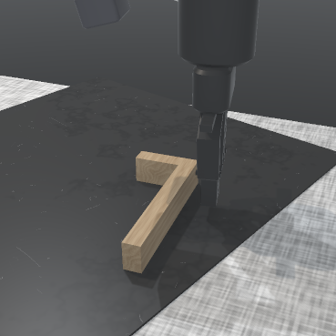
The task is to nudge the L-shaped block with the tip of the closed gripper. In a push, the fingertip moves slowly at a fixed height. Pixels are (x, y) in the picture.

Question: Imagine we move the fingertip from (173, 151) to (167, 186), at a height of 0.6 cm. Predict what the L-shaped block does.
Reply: It slides along with almost no turn.
